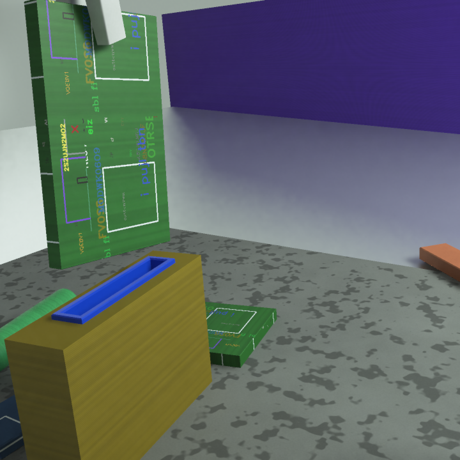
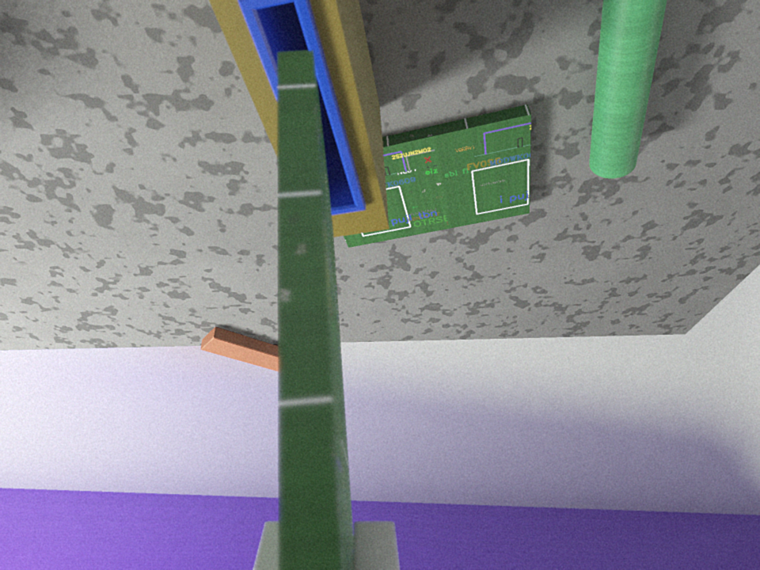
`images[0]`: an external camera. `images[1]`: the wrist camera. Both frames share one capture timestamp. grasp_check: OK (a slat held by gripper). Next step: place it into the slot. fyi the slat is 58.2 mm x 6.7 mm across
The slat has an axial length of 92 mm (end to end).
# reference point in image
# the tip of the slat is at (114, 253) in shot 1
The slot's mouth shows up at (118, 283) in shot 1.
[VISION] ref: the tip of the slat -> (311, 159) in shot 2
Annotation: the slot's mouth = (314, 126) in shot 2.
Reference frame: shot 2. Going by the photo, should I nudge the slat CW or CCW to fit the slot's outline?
Nudge it 10° CCW.

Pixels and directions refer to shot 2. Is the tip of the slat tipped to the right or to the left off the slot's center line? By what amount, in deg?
left, 4°

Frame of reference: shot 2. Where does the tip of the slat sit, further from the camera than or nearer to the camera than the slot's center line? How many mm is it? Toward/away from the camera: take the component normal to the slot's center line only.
nearer, 0.3 mm

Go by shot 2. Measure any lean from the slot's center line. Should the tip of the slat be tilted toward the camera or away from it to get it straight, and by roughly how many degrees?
Away from the camera, 6°

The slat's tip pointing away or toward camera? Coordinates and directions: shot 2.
toward
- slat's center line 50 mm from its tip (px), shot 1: (104, 125)
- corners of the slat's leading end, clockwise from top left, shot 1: (49, 267), (158, 240), (170, 241), (61, 269)
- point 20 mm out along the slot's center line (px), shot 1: (112, 236)
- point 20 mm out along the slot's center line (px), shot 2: (312, 181)
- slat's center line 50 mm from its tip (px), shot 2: (320, 356)
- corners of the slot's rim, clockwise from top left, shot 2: (255, 11), (293, 3), (355, 205), (328, 209)
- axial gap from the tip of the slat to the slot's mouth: 12.9 mm
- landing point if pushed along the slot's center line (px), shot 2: (313, 125)
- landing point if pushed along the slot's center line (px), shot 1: (118, 283)
